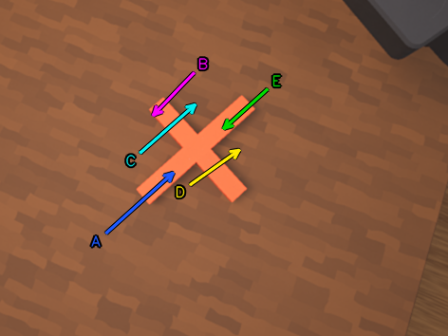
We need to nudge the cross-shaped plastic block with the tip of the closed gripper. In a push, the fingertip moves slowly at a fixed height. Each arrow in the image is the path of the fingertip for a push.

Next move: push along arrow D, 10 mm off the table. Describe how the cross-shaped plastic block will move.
It slides, and turns counterclockwise by about 30° (seen from above).
